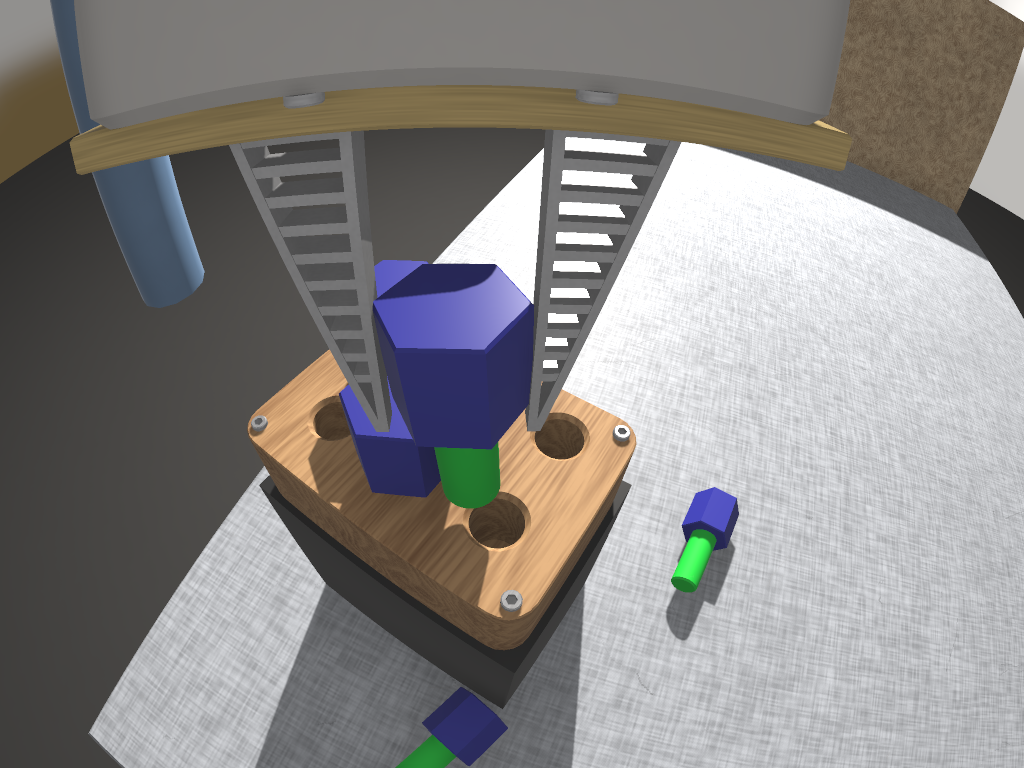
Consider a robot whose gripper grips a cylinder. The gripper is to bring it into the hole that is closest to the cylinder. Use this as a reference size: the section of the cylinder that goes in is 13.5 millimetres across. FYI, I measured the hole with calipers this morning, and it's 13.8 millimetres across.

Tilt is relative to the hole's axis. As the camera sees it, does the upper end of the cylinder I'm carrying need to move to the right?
Yes

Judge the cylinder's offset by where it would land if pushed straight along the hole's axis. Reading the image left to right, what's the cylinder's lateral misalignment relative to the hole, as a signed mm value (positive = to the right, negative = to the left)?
-6 mm

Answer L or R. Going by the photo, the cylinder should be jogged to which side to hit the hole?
R

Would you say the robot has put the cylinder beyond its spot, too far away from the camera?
Yes

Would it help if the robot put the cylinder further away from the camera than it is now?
No
